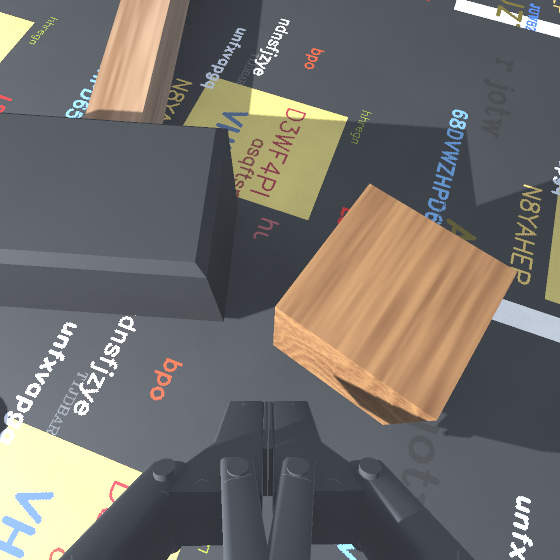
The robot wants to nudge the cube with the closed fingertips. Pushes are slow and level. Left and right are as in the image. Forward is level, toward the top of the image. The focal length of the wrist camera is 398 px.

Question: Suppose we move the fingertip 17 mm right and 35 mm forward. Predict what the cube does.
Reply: It slides, and turns clockwise by about 20° (seen from above).

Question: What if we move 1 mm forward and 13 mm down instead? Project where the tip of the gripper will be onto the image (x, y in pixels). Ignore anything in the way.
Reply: (268, 422)

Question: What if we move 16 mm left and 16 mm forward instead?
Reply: (215, 365)

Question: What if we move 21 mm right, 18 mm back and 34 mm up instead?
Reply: (382, 525)
